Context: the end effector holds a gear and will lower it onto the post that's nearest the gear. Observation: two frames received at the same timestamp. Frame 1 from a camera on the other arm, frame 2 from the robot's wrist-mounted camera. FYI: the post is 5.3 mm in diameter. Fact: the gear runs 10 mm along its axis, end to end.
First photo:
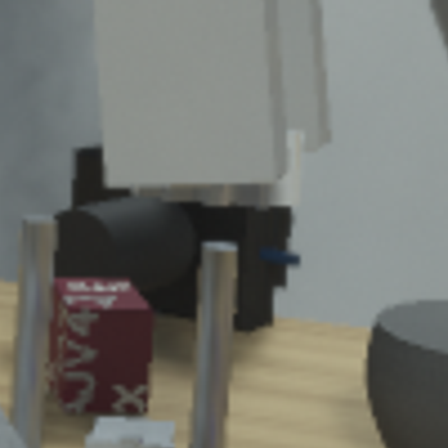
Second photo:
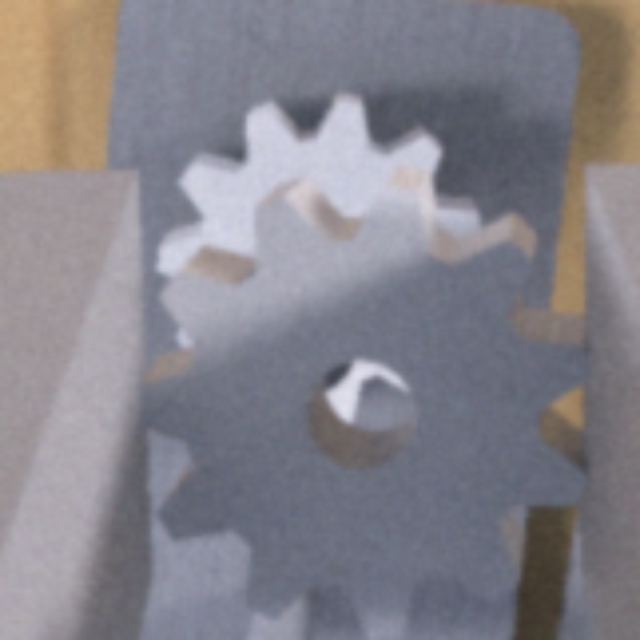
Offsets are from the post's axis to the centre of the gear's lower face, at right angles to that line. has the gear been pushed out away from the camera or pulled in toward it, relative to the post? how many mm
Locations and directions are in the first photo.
pulled in toward the camera, 3.6 mm

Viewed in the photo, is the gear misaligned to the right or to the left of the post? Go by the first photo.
Left

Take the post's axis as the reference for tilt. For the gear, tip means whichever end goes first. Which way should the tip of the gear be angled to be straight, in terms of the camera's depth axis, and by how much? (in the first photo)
Away from the camera, 5°
